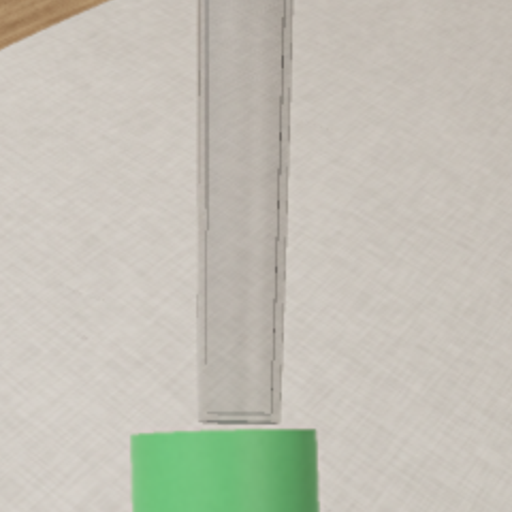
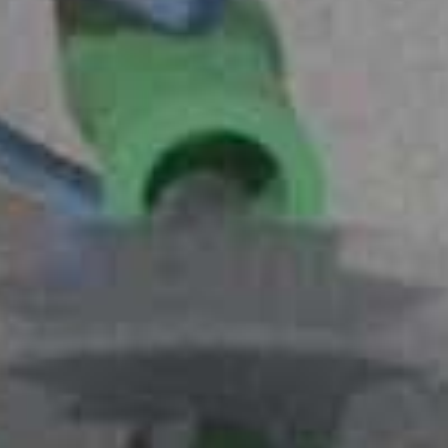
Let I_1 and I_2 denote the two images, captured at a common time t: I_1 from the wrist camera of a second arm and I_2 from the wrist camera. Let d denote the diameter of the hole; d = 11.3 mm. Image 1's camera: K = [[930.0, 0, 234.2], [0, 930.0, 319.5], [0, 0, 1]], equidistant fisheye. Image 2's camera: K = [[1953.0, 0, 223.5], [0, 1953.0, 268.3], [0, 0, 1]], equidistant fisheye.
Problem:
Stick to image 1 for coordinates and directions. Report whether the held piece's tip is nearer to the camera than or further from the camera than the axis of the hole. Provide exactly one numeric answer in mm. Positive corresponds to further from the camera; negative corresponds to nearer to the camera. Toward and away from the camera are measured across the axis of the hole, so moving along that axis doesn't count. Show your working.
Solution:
Image 1: tip at [239, 422], hole at [223, 433]
Image 2: tip at [203, 216], hole at [215, 198]
Let g be the gap along the axis, d the offset away from image 1's camera, and s the offset to the right in image 1
s ≈ 1.5 mm
In image 1 it looks 0.9 mm out along the axis: 1.0 g - 0.03 d = 0.9
In image 2 it looks -1.3 mm across the axis (right is positive): 0.77 d - 0.64 s = -1.3
Solving: g = 0.9 mm, d = -0.4 mm
Answer: -0.4
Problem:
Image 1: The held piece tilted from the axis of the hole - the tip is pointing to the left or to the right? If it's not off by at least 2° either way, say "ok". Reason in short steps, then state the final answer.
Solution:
Tip at [239, 422]
30 mm back along its center line: [243, 102]
If it were straight, that would be at [229, 111]
The difference has a component of 14.4 px to the right
At about 10.42 px/mm, that's 14.4 / 10.42 = 1.4 mm
Its tail end leans asin(1.4 / 30) = 3° that way, so its tip points to the left
Answer: Left
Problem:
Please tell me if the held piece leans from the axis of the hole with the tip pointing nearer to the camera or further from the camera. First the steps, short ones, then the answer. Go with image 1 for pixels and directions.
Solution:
Tip at [239, 422]
30 mm back along its center line: [243, 102]
If it were straight, that would be at [229, 111]
The difference has a component of 10.8 px nearer to the camera
At about 3.87 px/mm, that's 10.8 / 3.87 = 2.8 mm
Its tail end leans asin(2.8 / 30) = 5° that way, so its tip points further from the camera
Answer: Further
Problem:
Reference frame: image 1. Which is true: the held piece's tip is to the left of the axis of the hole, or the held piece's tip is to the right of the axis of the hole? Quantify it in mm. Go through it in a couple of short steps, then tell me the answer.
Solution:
Tip at [239, 422], hole at [223, 433]
Gap along the axis ≈ 0.9 mm
Pushed straight in, it lands at [239, 432]
Its miss has a component of 16.0 px to the right
Scale that way ≈ 10.95 px/mm
Offset = 16.0 / 10.95 = 1.5 mm
Answer: Right, 1.5 mm
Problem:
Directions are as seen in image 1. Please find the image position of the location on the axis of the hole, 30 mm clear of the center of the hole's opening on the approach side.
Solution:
[214, 122]
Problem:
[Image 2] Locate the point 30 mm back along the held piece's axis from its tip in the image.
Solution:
[203, 382]
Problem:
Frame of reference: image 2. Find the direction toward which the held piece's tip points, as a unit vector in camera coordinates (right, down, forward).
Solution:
[-0.01, -0.37, 0.93]
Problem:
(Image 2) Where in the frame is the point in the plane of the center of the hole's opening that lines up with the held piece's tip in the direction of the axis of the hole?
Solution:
[202, 212]
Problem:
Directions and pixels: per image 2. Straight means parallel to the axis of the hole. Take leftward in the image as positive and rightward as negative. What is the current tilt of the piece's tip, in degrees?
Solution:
-6°
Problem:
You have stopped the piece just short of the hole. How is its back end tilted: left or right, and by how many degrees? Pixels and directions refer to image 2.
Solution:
Left, 6°
